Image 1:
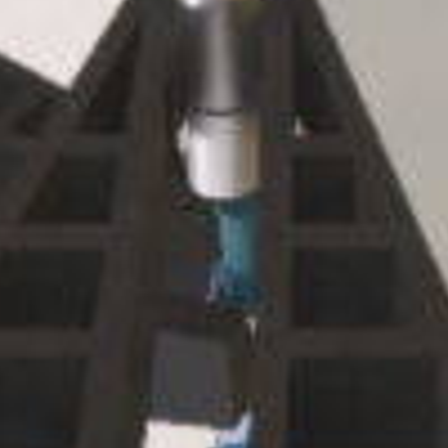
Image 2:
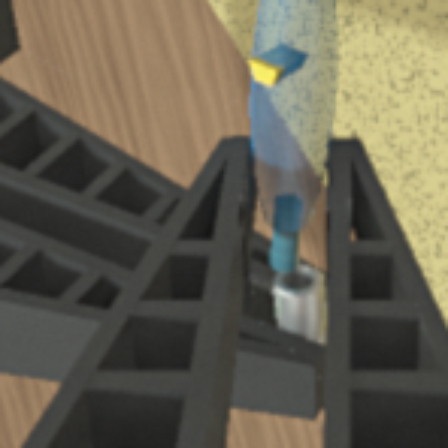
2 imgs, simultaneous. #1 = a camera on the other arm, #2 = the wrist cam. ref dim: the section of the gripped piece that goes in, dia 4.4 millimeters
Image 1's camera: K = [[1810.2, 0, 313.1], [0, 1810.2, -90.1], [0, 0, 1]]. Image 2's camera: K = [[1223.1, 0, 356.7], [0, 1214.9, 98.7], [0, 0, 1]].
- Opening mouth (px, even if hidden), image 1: (226, 178)
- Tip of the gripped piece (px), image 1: (238, 204)
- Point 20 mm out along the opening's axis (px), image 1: (232, 333)
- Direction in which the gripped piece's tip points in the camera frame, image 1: [-0.08, -0.84, -0.54]
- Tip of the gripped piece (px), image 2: (285, 263)
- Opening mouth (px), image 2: (298, 279)
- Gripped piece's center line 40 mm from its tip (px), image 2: (296, 39)
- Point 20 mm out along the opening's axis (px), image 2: (286, 173)
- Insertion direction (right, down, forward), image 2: [0.06, 0.85, 0.52]
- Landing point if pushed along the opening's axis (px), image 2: (285, 269)
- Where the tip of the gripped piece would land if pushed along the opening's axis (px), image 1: (238, 195)
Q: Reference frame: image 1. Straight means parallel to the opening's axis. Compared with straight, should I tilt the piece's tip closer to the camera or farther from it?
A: Farther from the camera.
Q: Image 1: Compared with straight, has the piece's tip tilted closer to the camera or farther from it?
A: Closer to the camera.
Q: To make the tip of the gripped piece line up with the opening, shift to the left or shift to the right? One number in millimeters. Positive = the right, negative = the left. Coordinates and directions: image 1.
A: -1.2
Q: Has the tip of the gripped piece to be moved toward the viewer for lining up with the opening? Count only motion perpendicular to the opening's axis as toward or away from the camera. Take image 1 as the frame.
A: No
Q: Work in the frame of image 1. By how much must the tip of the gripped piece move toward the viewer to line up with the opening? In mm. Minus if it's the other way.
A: -3.1
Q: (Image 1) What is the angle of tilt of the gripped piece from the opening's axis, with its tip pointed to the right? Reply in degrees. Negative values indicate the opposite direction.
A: -4
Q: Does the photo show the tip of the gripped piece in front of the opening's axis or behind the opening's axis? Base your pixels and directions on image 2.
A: Behind
